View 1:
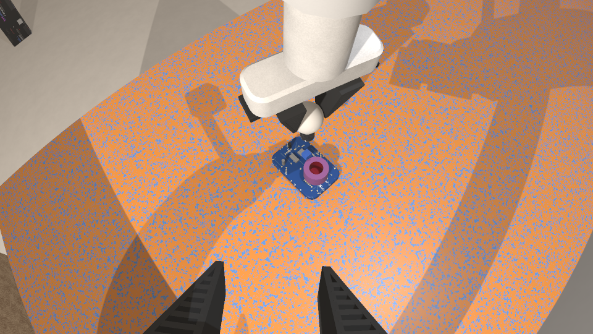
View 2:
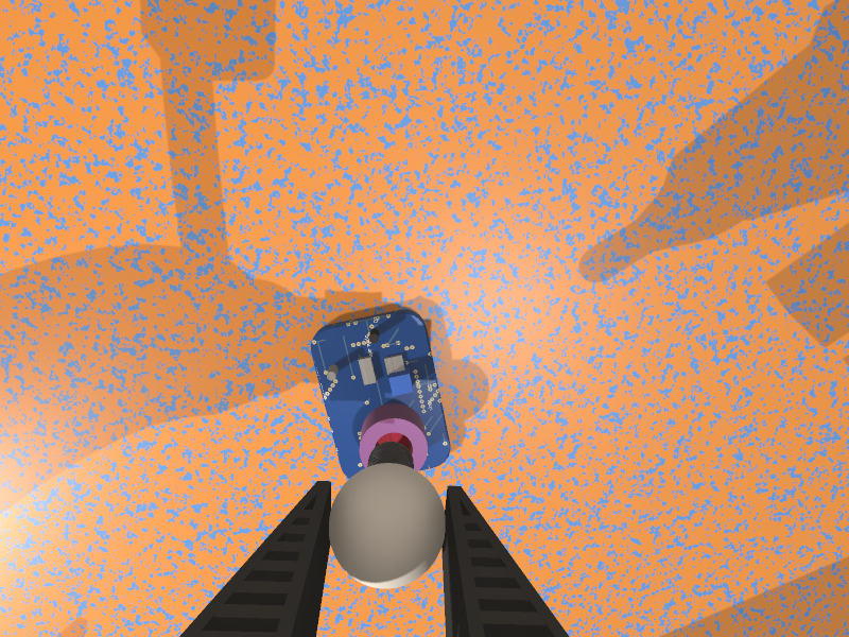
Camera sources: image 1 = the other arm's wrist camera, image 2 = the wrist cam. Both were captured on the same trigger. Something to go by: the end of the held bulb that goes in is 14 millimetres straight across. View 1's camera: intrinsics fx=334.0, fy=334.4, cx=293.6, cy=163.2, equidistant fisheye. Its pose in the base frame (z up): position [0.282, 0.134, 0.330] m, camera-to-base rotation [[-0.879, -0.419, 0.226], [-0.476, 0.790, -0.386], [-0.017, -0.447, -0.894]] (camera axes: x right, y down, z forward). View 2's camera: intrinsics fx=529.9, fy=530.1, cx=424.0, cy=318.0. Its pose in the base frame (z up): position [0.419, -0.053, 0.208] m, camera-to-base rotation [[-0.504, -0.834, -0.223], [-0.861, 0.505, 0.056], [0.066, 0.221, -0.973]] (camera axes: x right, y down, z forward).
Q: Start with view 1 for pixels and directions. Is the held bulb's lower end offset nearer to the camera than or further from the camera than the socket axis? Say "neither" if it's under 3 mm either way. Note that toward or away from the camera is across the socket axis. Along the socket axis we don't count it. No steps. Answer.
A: Further
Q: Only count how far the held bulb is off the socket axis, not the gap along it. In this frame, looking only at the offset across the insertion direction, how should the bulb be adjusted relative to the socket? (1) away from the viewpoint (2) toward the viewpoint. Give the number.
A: 2
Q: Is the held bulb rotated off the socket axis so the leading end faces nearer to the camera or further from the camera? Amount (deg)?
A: 1° further
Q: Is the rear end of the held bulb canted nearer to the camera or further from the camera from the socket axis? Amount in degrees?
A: 1° nearer
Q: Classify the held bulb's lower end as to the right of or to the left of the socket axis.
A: Left
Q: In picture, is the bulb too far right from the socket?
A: No
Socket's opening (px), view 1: [316, 167]
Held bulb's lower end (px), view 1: [307, 135]
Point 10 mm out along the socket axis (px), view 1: [316, 163]
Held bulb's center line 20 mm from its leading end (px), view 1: [307, 124]
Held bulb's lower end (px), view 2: [390, 461]
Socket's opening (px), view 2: [393, 450]
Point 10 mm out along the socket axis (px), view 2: [393, 462]
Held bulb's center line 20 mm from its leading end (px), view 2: [388, 498]
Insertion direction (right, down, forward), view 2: [-0.07, -0.22, 0.97]
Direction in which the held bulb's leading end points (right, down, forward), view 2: [-0.04, -0.22, 0.97]
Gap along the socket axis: 40.8 mm
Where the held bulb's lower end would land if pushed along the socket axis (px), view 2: [390, 409]
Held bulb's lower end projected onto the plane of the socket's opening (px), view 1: [306, 156]
